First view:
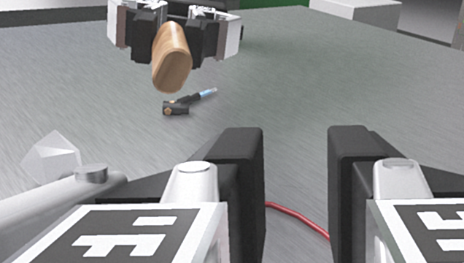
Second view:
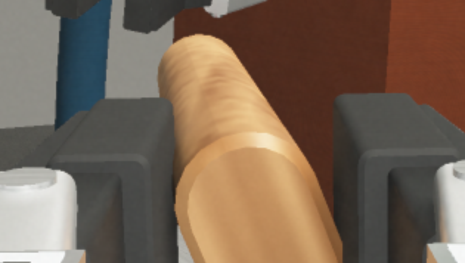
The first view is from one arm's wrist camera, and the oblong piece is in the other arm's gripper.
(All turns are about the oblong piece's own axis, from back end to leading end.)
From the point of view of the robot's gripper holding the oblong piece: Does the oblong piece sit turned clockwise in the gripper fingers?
No
